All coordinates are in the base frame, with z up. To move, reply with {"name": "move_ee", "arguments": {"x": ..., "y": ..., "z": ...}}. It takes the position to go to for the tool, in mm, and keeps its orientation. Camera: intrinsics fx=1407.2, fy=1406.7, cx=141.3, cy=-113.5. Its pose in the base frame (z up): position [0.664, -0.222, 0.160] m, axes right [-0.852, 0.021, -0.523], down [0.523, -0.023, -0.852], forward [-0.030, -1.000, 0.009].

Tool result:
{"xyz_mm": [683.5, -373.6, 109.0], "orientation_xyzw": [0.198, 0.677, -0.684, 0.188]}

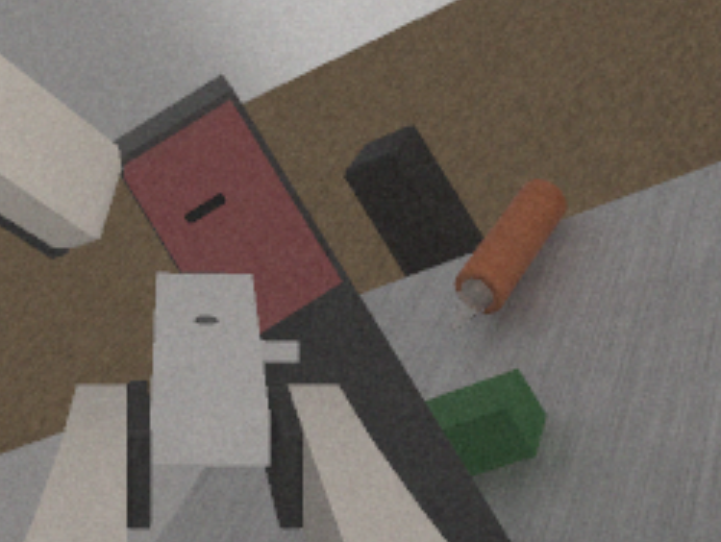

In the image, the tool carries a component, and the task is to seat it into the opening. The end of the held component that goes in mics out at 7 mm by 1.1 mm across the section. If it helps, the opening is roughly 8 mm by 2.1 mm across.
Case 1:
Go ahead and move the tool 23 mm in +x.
{"name": "move_ee", "arguments": {"x": 706.5, "y": -373.6, "z": 109.0}}
